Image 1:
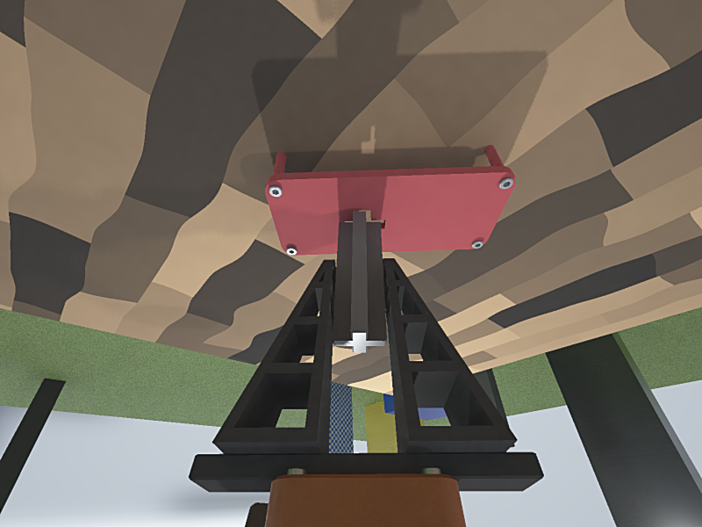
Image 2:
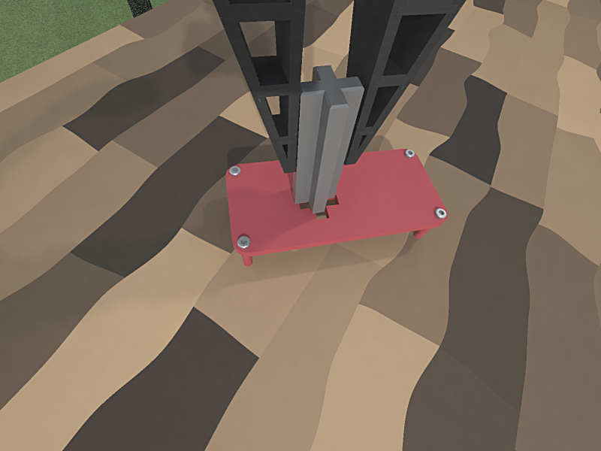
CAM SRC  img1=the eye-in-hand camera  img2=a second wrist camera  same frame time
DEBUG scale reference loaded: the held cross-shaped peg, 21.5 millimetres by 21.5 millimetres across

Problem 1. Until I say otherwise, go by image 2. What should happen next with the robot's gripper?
Tilt the held cross-shaped peg's rear end 2.5° to the right, pivoting on its tip. Move the held cross-shaped peg 0.0035 m to the right and 0.0009 m toward the viewer. Then push it straight in.
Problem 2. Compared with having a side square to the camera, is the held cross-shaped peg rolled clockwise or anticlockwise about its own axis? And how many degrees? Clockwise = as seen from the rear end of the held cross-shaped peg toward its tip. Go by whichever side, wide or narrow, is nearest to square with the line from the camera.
Anticlockwise, 21.4°
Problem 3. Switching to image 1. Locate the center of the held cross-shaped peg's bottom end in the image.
(359, 225)
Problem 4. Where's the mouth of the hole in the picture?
(364, 225)
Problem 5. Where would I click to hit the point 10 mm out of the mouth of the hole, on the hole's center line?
(365, 239)
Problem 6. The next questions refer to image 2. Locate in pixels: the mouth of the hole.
(318, 201)
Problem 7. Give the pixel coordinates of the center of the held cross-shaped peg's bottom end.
(313, 196)
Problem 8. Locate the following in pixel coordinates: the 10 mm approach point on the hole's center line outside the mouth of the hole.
(321, 190)
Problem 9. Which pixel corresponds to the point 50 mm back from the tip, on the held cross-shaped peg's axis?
(324, 121)
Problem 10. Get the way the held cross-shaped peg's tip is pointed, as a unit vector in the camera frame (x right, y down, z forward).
[-0.05, 0.47, 0.88]
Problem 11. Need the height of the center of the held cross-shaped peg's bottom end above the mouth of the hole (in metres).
0.0021 m
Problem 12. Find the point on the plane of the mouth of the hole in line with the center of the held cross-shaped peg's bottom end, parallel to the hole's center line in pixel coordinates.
(312, 198)
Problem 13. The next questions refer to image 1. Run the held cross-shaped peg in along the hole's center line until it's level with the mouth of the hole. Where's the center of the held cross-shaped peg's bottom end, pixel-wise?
(359, 222)
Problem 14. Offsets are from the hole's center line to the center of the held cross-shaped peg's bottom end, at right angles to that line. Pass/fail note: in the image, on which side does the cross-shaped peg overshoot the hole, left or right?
Left
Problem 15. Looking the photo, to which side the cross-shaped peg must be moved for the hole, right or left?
Right
